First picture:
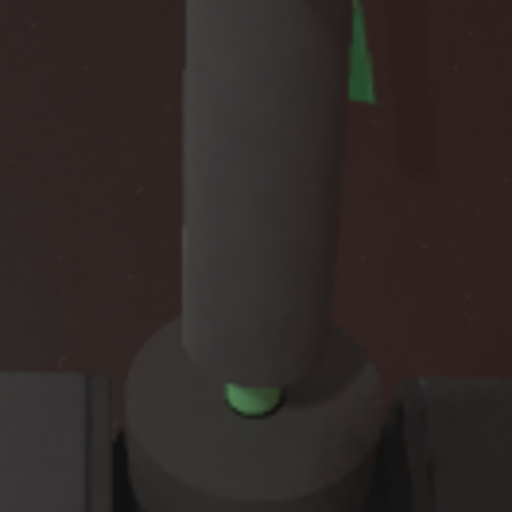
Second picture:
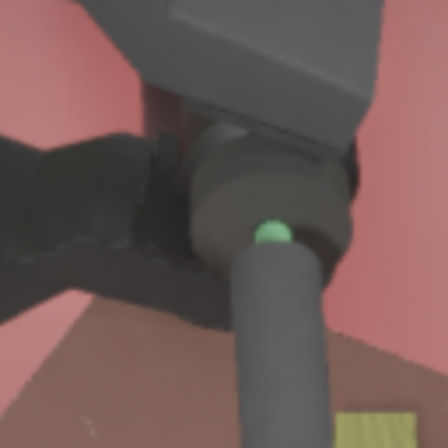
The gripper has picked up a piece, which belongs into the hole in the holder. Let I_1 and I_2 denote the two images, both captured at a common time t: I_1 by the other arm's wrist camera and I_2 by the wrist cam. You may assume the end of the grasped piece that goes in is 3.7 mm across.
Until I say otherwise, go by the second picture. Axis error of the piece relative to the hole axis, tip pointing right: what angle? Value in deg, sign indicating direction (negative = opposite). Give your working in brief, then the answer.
Tip at (272, 233)
20 mm back along its center line: (281, 368)
If it were straight, that would be at (279, 369)
The difference has a component of 2.5 px right
At about 10.08 px/mm, that's 2.5 / 10.08 = 0.2 mm
Its back end leans asin(0.2 / 20) = 1° that way, so its tip points left
So: -1
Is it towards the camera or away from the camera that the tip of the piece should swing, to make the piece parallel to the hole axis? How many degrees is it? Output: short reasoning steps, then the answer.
Tip at (272, 233)
20 mm back along its center line: (281, 368)
If it were straight, that would be at (279, 369)
The difference has a component of 1.2 px towards the camera
At about 6.59 px/mm, that's 1.2 / 6.59 = 0.2 mm
Its back end leans asin(0.2 / 20) = 1° that way, so its tip points away from the camera
So: towards, 1 degree
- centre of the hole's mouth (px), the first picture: (255, 394)
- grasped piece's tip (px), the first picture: (253, 393)
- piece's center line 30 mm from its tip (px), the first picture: (269, 33)
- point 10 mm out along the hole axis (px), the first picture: (262, 293)
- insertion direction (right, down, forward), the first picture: [0.03, 0.57, 0.82]
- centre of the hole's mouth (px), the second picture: (272, 233)
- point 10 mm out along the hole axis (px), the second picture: (275, 297)
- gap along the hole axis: 0.2 mm
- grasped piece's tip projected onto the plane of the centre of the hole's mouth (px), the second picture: (272, 232)
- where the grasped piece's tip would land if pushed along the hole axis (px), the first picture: (253, 395)
